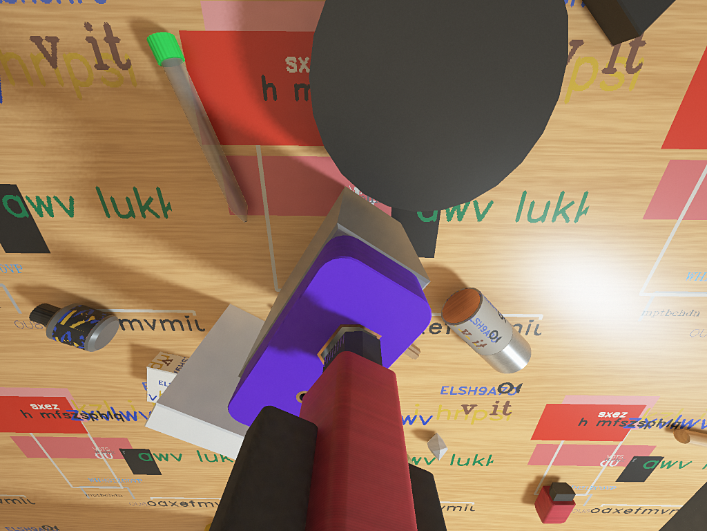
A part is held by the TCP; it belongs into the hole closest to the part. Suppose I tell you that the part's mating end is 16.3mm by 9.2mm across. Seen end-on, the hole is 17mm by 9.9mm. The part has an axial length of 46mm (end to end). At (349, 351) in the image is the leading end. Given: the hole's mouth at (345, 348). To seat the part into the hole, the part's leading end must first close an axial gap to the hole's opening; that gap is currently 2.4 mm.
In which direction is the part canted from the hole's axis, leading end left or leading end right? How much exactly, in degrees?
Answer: Right, 1°

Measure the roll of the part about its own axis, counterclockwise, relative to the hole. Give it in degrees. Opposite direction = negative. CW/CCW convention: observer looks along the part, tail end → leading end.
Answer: 1

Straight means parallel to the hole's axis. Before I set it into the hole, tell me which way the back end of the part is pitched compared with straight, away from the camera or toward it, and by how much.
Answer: Away from the camera by 4°

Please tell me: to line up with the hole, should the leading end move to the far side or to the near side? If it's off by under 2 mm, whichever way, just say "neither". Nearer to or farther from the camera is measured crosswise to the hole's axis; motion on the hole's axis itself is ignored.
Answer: neither

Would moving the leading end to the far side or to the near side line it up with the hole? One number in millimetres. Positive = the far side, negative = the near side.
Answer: 1.5

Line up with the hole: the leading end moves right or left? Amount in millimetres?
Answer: Left, 1.0 mm

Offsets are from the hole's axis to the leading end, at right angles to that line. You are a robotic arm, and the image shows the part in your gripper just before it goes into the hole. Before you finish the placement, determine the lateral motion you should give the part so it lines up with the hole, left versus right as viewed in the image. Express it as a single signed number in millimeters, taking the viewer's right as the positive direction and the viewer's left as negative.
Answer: -1.0 mm

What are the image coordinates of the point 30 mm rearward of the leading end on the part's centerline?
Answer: (343, 477)

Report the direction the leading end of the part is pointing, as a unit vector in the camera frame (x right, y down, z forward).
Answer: [0.02, -0.48, 0.88]

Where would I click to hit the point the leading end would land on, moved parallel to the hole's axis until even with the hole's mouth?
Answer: (349, 344)

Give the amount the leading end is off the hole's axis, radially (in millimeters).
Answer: 1.8 mm
